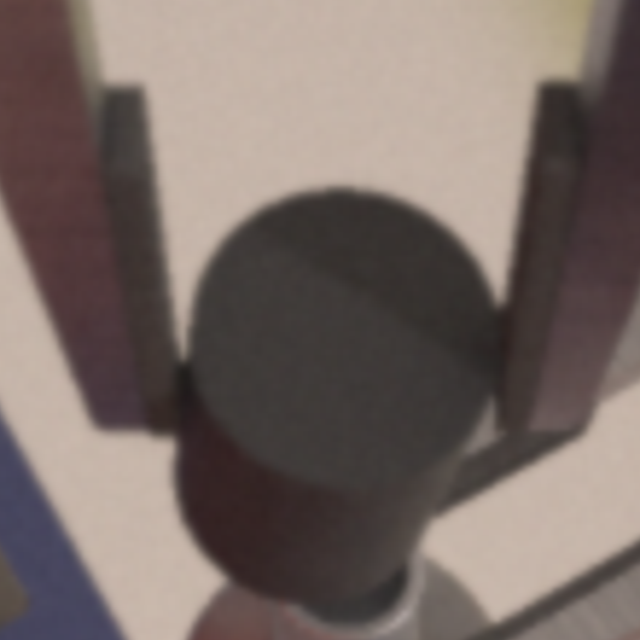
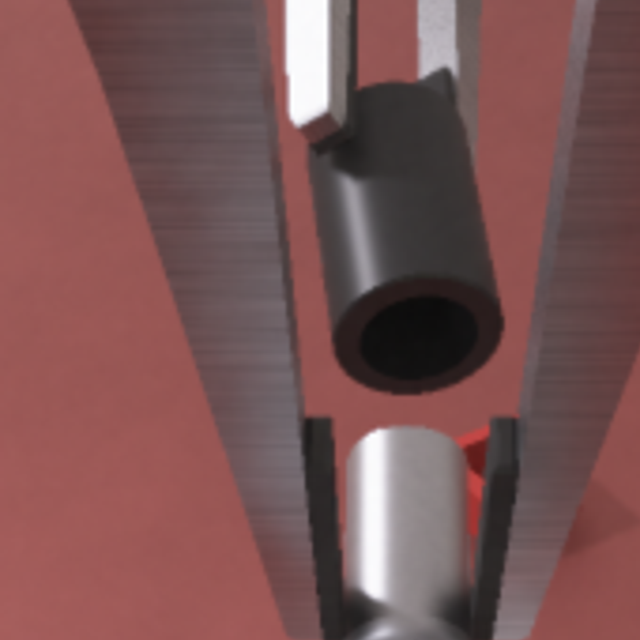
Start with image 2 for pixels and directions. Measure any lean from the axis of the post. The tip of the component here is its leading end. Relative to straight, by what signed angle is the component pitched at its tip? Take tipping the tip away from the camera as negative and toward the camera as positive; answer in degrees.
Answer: -2°
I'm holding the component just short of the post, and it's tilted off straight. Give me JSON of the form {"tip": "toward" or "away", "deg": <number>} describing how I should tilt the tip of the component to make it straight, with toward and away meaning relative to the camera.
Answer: {"tip": "toward", "deg": 2}
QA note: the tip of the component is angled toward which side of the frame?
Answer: Right
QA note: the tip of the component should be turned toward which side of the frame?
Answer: Left
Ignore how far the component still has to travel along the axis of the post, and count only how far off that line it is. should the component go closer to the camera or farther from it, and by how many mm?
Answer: closer to the camera, 2.5 mm
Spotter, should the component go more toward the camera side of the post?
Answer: Yes
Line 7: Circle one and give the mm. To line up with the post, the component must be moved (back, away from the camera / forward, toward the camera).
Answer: Forward, toward the camera, 2.5 mm
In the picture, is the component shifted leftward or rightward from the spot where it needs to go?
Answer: It's shifted rightward.
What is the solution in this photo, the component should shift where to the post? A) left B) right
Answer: A
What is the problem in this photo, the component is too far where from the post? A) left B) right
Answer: B
